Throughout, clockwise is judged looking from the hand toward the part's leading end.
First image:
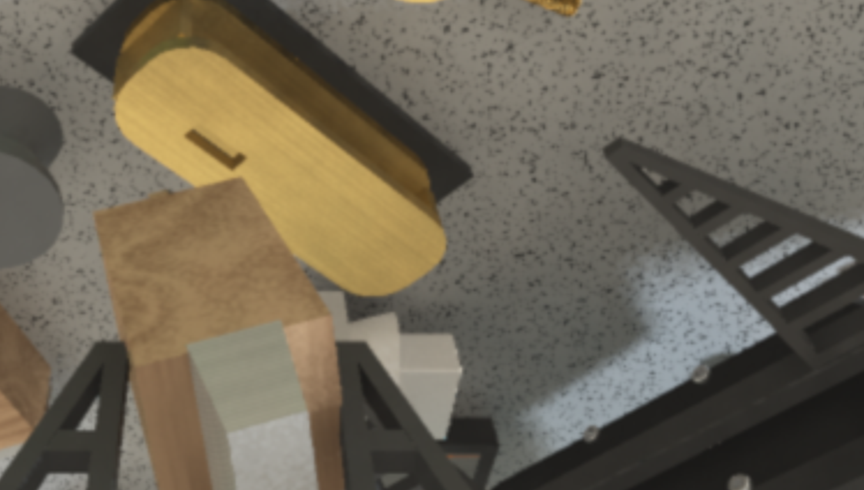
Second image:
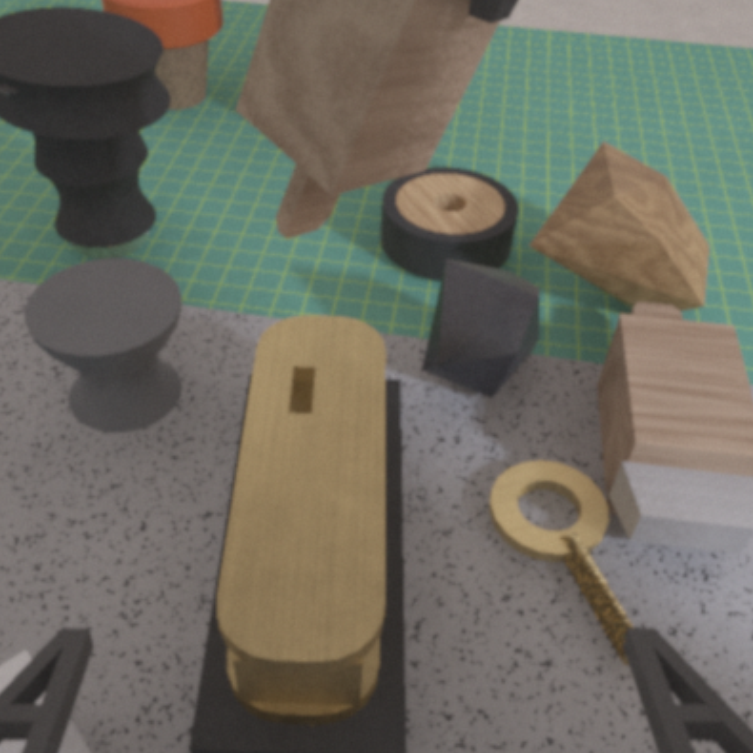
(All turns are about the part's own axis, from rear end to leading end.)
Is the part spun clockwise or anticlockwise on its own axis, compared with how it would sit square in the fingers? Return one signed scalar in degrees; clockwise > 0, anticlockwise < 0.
-8

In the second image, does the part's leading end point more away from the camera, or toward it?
Away
